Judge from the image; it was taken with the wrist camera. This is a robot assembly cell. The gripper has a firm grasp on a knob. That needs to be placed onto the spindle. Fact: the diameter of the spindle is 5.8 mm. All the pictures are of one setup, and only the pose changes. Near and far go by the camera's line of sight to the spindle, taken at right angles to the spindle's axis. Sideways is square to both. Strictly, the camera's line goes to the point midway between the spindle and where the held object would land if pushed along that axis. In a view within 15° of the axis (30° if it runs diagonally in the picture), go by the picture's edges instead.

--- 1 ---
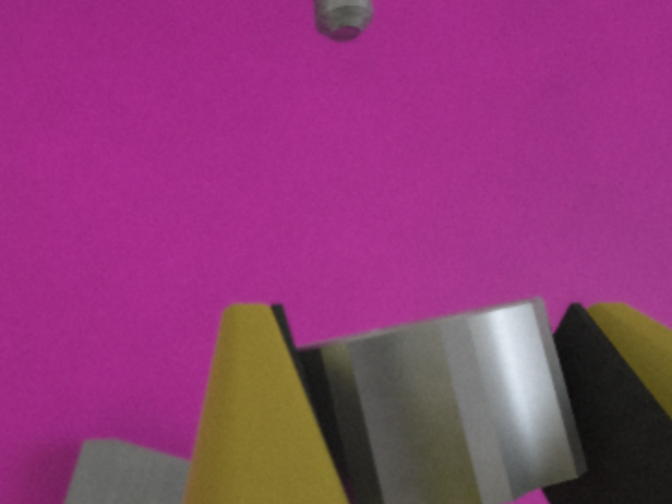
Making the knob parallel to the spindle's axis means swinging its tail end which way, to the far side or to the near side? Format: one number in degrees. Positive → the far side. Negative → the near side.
-8
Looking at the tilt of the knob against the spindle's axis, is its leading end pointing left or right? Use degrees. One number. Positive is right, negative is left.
-7
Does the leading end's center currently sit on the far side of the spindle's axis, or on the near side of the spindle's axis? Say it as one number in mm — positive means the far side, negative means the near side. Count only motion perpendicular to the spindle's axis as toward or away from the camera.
0.7

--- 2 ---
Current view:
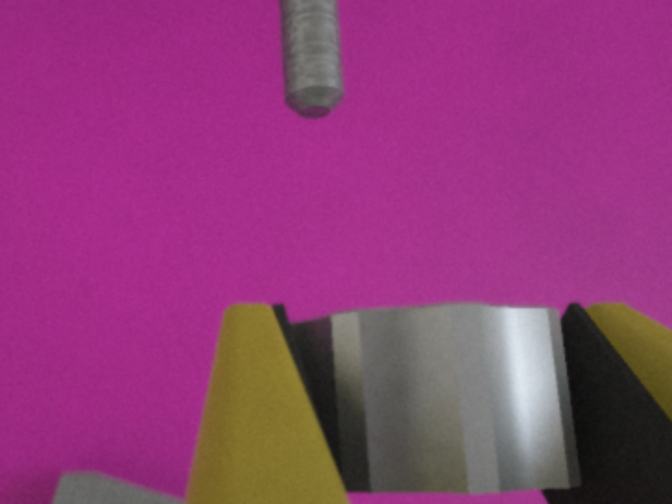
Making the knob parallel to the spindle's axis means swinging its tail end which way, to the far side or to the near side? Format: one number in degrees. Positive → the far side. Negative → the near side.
0
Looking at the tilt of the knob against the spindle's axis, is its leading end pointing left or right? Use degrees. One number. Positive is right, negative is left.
0
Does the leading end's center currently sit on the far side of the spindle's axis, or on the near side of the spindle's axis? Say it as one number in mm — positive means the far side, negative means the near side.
2.6

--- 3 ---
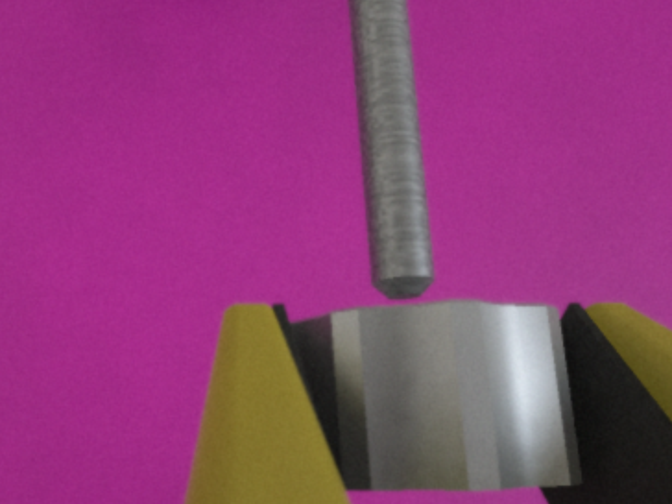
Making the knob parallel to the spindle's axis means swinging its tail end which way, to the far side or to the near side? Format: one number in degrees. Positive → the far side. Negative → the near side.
0
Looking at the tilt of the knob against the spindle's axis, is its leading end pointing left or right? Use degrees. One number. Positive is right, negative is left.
0
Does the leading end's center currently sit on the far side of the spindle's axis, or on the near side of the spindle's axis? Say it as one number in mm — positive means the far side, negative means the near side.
0.0

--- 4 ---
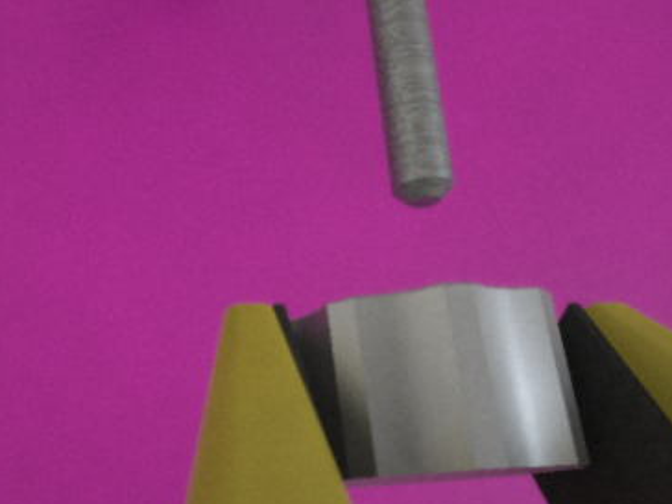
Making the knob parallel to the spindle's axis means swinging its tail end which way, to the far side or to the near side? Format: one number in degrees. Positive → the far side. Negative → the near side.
2
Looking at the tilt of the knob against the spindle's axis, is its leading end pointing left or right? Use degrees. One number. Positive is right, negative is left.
-2
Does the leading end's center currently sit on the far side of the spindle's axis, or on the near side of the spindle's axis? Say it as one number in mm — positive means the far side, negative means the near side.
0.6

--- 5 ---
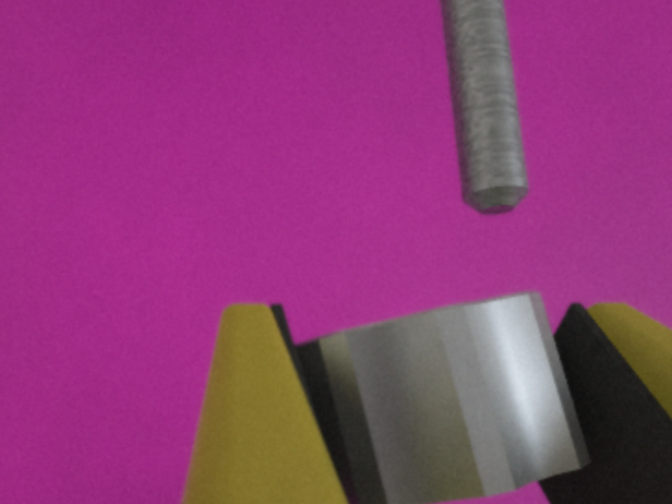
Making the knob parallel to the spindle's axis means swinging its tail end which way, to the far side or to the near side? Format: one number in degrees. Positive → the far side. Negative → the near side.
-6
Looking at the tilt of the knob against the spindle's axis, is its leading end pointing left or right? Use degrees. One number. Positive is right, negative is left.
-9
